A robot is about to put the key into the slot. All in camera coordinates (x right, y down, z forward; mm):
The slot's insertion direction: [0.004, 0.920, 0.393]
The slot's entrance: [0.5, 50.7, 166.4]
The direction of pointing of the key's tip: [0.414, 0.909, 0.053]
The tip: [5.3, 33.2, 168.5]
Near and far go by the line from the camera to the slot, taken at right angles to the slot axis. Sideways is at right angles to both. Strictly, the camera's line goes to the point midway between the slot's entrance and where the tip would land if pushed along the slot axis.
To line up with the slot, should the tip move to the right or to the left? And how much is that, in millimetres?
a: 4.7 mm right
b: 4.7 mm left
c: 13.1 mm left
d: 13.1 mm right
b
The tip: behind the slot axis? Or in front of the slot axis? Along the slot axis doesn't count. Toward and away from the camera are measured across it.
behind
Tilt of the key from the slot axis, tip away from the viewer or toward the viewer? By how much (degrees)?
19.3° toward
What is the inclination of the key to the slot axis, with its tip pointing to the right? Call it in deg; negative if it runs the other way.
24.6
